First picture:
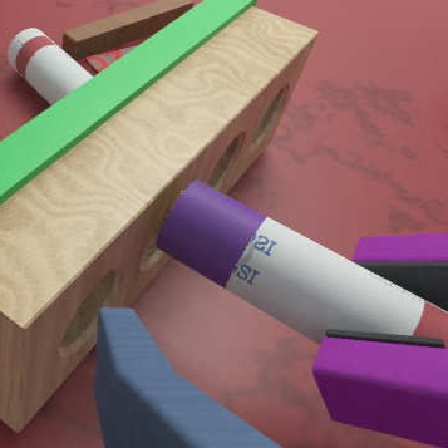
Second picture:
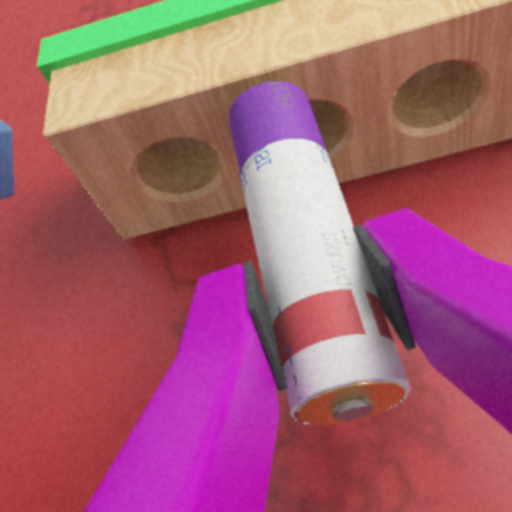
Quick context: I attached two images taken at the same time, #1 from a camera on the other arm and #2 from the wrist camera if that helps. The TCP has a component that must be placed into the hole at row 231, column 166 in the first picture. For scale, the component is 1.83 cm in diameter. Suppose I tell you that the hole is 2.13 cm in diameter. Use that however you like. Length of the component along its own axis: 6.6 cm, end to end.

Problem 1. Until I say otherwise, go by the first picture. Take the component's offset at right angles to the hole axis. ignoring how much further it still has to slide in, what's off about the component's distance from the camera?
it's too close
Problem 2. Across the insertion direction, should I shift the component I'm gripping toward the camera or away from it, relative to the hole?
I should shift it away from the camera.
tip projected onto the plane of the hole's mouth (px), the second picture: (266, 102)
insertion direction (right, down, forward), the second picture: [-0.11, -0.75, 0.65]
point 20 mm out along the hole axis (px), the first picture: (236, 273)
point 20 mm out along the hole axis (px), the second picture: (323, 200)
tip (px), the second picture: (268, 112)
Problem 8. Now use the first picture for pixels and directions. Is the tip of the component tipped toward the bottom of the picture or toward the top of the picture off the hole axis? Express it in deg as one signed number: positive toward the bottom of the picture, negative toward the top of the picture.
1
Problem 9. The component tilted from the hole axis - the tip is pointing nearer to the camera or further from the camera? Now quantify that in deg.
nearer, 2°
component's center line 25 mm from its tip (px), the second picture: (293, 198)
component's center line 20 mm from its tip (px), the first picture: (256, 258)
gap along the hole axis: 3.2 mm
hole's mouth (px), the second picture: (305, 136)
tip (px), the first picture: (176, 213)
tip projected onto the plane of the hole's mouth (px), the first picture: (164, 207)
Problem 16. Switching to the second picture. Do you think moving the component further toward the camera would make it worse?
Yes
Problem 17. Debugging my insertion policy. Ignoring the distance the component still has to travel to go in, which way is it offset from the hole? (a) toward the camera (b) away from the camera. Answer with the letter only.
a
